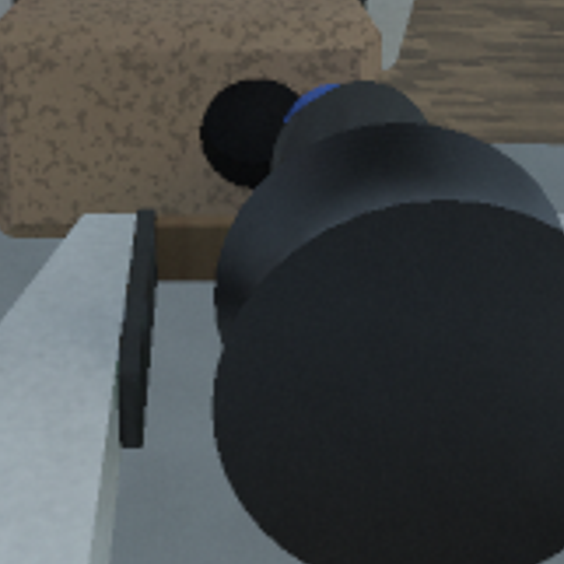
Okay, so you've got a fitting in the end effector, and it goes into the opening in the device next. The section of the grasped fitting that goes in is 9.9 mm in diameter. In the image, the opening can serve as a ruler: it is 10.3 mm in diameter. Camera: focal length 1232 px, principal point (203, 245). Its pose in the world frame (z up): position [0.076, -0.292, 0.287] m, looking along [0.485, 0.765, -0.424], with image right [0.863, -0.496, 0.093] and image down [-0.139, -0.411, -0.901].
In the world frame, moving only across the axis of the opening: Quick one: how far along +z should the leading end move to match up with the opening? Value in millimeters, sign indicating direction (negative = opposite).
-0.9
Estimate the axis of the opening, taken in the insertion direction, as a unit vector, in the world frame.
[0.52, 0.85, -0.09]
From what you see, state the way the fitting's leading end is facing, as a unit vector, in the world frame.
[0.52, 0.85, -0.09]
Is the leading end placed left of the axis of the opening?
no
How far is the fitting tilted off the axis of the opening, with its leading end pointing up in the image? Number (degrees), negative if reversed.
0
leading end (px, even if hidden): (337, 137)
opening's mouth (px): (257, 134)
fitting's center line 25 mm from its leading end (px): (369, 228)
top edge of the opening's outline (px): (257, 78)
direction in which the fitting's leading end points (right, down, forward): [0.01, -0.34, 0.94]
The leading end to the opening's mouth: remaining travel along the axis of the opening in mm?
Unclear from nearly end-on: about 0 to 4 mm. A look from the side would settle it.
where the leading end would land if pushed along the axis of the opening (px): (335, 131)
